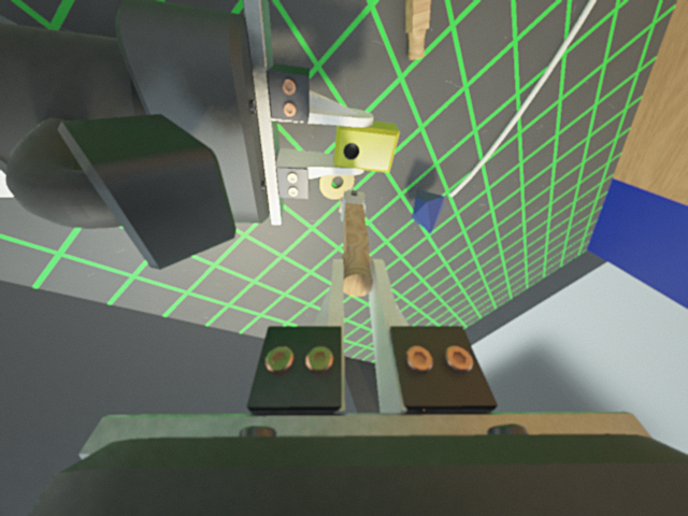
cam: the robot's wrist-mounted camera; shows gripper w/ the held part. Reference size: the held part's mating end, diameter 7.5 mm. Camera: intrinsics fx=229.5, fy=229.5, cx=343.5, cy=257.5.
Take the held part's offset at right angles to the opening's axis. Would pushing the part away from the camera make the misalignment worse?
Yes

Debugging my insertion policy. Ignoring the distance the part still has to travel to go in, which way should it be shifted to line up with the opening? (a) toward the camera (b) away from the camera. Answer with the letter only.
a

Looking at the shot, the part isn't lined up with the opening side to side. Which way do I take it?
Right

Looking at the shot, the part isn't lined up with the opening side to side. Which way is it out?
Left

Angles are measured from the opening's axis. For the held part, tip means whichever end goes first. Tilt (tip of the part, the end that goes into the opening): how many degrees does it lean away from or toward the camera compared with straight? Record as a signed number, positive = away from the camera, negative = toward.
2°
